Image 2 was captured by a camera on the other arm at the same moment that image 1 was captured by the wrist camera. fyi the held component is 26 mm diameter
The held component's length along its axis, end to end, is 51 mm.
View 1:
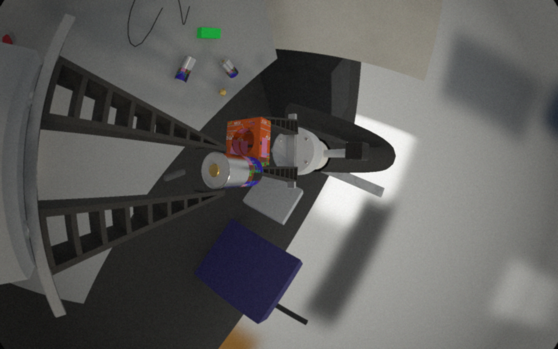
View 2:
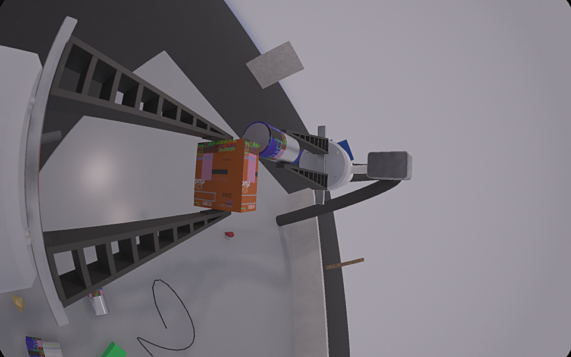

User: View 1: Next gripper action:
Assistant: Tilt the held component's back end 5.7 degrees farther from the camera, pivoting on its tip. Shift the held component 26.6 mm up in the image and 19.3 mm farther from the camera. Then guide it straight in.
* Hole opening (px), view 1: (241, 141)
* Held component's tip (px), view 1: (250, 171)
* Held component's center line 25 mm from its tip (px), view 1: (234, 171)
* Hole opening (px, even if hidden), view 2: (231, 177)
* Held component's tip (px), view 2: (255, 138)
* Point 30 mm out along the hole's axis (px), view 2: (252, 179)
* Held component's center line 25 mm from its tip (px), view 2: (273, 144)
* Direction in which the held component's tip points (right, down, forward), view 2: [-0.46, -0.06, -0.89]
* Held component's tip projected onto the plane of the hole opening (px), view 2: (252, 136)
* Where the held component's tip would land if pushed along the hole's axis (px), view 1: (252, 171)

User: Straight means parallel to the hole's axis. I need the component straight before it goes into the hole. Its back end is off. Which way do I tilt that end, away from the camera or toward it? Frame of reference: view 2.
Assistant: Away from the camera.
